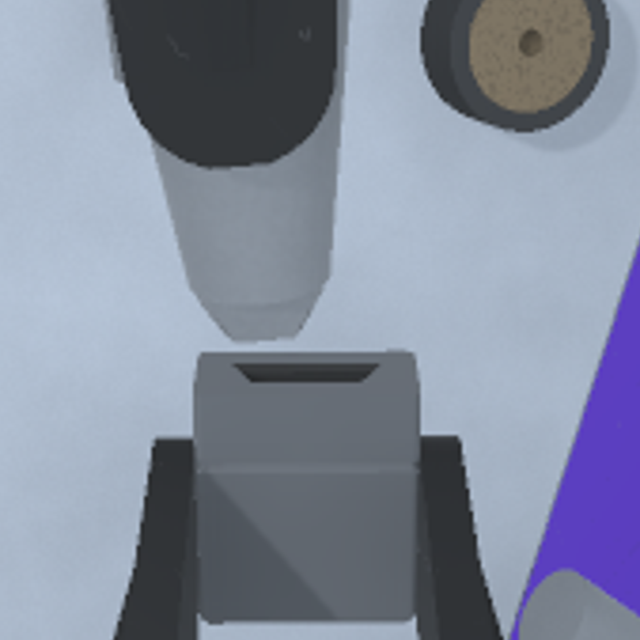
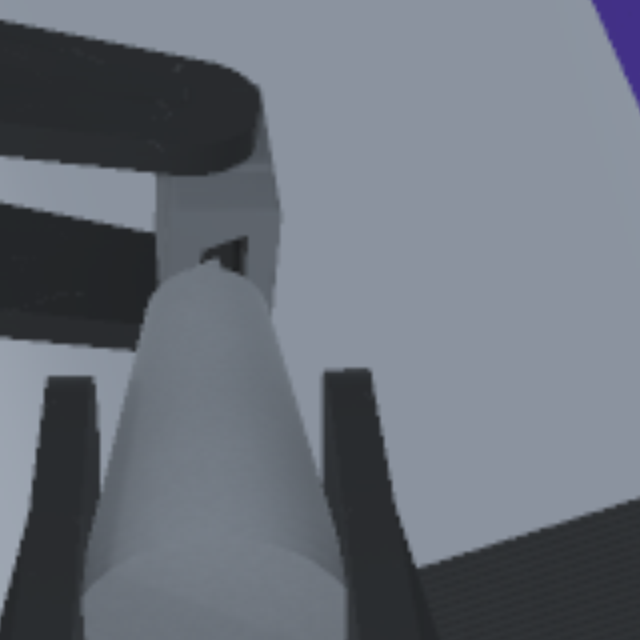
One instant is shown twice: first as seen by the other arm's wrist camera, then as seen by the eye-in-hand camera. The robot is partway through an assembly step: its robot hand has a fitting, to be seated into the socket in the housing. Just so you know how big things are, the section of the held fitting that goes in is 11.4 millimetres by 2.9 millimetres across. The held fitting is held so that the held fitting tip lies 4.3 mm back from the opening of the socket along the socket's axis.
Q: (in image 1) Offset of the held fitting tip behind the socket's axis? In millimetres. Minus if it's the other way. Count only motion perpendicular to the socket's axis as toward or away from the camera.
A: -2.0
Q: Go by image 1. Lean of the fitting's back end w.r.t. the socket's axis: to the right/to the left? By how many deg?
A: Left, 4 deg
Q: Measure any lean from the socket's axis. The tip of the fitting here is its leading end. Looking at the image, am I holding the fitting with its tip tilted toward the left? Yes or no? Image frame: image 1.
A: No
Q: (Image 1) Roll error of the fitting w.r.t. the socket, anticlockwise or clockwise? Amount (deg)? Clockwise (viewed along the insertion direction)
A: Anticlockwise, 4 deg
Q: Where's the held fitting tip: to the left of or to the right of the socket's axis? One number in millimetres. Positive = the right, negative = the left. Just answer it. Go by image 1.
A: -3.8
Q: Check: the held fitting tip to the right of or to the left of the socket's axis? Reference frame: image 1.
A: Left
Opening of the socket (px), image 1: [306, 372]
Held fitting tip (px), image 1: [264, 337]
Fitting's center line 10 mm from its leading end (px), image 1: [255, 233]
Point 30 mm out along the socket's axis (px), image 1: [305, 48]
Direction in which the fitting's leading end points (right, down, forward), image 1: [0.07, 0.89, 0.46]
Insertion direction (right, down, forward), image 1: [0.00, 0.91, 0.41]
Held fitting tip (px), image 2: [206, 286]
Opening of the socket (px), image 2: [221, 288]
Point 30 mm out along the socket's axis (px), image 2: [246, 492]
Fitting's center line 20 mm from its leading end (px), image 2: [209, 410]
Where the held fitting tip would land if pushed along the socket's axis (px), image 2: [203, 260]
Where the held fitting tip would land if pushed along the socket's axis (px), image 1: [265, 381]
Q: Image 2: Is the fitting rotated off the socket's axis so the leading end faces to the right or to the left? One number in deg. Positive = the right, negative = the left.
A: 3
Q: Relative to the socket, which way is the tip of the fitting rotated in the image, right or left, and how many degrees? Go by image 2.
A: Right, 3 degrees
